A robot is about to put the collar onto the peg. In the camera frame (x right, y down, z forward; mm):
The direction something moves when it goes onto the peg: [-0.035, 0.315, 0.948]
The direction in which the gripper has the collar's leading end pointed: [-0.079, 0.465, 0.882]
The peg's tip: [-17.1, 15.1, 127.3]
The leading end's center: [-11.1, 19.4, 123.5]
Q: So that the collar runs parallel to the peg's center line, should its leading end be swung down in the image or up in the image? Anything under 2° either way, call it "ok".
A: up
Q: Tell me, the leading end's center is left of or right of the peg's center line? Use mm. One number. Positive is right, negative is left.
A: +6.0
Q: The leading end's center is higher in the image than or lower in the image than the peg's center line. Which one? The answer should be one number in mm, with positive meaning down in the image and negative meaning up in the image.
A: +5.3
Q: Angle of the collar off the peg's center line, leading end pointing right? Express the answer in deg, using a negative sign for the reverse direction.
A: -3
